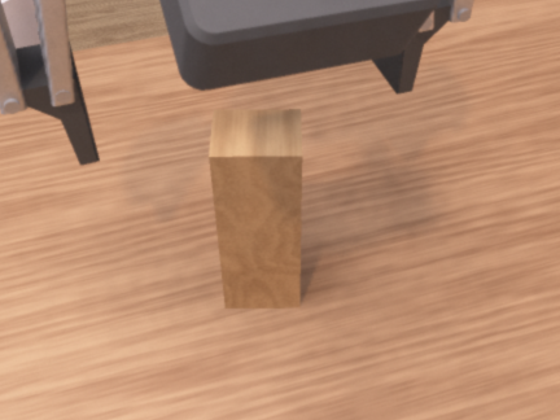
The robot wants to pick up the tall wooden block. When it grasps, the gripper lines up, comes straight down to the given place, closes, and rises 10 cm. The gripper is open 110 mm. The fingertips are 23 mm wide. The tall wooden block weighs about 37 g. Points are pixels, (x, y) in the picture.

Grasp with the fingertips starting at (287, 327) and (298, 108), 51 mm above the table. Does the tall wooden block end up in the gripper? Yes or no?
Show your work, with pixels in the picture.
Way in: clear.
The fingers overlap it by 33 mm from their tips.
Width at the pads: 24 mm
Once gripped, the pads press on it head-on.
Weight: about 37 g
Center of mass: (260, 216), 11 mm horizontally from the middle of where it's gripped
The pads can hold that.
Answer: Yes
